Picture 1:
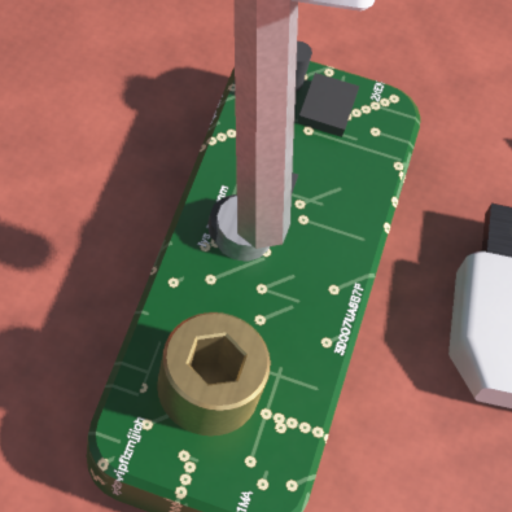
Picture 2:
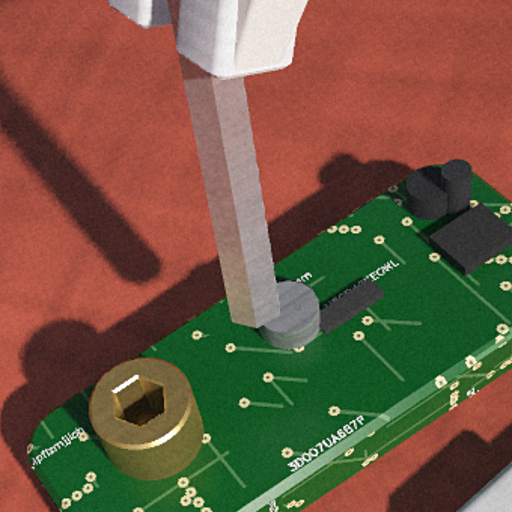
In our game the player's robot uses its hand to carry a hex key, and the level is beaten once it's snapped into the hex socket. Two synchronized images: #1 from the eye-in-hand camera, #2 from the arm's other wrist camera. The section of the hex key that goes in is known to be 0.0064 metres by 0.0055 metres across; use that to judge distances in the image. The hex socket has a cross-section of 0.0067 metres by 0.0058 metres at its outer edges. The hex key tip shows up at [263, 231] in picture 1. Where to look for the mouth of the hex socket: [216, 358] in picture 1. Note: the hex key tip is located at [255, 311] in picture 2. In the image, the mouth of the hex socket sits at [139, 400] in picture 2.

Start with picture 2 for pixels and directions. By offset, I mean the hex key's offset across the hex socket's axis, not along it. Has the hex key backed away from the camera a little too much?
Yes
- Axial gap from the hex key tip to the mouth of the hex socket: 2.5 mm
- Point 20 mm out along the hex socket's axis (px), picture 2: [99, 306]
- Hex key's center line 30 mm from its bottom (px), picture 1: [265, 32]
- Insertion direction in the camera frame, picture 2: [0.29, 0.51, 0.81]
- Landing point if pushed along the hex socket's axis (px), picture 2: [258, 323]
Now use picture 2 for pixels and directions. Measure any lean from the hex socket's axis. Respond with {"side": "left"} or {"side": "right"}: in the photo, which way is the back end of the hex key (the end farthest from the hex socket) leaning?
{"side": "right"}
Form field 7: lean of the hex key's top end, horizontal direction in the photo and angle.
Right, 3°
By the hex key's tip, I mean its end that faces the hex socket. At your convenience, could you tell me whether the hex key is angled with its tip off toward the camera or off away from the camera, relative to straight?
Toward
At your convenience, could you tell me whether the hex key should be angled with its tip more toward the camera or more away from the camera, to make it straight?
Away
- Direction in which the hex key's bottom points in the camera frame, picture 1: [0.11, 0.61, 0.79]
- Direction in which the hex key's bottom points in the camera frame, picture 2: [0.27, 0.70, 0.66]
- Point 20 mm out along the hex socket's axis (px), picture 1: [241, 276]
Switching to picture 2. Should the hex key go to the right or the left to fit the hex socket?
It should go to the left.
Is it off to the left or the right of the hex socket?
right
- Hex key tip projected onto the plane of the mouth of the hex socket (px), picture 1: [260, 241]
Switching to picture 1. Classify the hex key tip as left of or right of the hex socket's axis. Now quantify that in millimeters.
Right, 0.8 mm
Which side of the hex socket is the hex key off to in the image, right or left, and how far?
Right, 0.8 mm
